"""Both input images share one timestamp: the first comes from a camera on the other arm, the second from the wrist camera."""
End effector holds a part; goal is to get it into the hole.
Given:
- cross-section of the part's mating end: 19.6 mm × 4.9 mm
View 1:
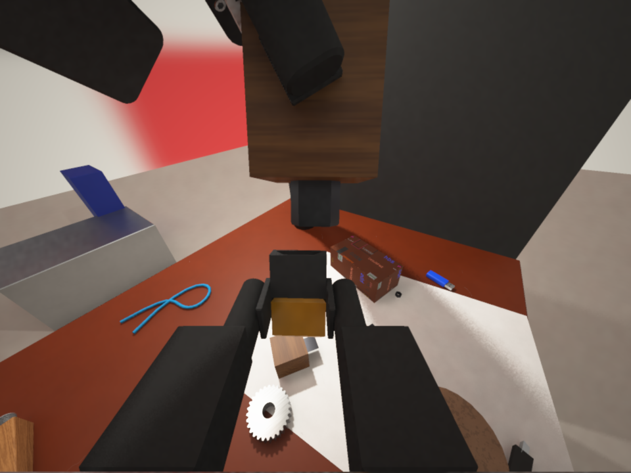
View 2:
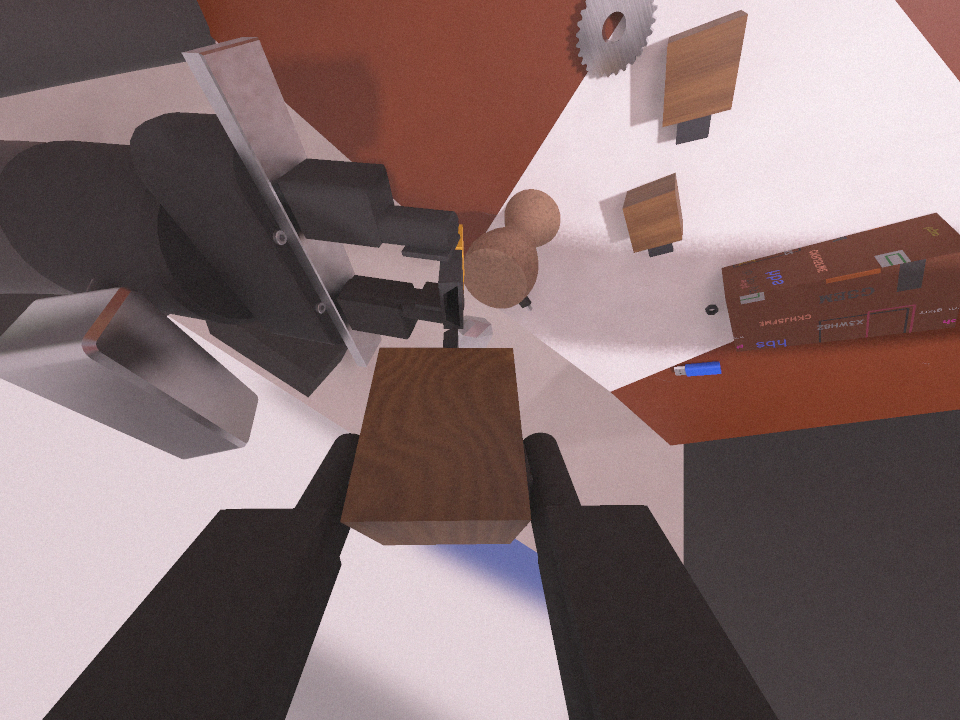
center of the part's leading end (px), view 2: (451, 343)
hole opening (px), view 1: (298, 252)

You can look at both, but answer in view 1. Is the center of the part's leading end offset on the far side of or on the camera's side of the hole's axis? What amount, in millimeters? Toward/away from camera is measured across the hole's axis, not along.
camera's side, 0.3 mm
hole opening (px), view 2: (451, 307)
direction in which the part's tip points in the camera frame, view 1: [-0.01, 0.98, 0.21]
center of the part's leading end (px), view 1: (314, 225)
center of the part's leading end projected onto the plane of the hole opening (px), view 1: (314, 252)

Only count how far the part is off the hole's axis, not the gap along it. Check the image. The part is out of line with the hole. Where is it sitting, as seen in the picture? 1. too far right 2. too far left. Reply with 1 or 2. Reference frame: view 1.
1

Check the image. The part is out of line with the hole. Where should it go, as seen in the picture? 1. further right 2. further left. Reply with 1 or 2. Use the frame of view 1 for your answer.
2
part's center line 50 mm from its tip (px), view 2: (444, 492)
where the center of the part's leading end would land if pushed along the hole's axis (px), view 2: (452, 320)

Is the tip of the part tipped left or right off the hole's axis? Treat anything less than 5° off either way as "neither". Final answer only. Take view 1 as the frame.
neither
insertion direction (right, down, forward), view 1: [-0.01, 0.98, 0.21]
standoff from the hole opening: 11.2 mm
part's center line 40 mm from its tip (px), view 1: (315, 114)
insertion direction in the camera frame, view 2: [-0.01, -0.80, 0.60]
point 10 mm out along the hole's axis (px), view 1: (298, 228)
